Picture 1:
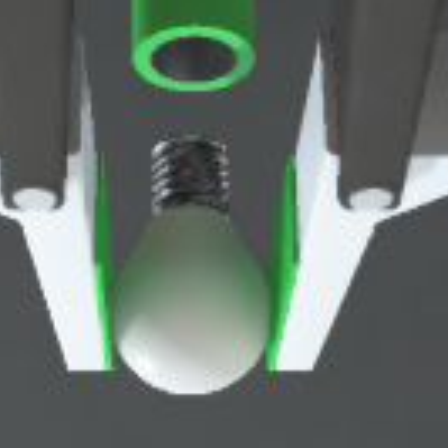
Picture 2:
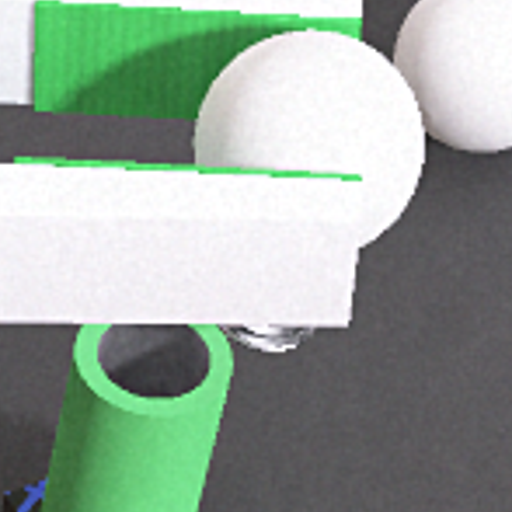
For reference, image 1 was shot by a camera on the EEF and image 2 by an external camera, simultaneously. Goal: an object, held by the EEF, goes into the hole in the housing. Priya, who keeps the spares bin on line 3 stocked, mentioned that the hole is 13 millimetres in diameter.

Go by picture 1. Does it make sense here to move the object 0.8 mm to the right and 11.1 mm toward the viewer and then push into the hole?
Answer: Yes. It's already straight, so go ahead.
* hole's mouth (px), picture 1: [193, 60]
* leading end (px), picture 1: [189, 150]
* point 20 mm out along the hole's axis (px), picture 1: [194, 185]
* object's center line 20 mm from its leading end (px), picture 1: [190, 271]
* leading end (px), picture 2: [264, 316]
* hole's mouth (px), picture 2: [154, 355]
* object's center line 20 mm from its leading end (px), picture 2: [297, 189]
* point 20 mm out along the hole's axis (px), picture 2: [183, 231]
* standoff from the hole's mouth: 8.9 mm
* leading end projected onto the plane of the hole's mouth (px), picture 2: [250, 370]
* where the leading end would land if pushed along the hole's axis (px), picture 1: [189, 98]
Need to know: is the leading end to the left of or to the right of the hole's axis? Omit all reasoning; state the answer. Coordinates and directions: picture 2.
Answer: right
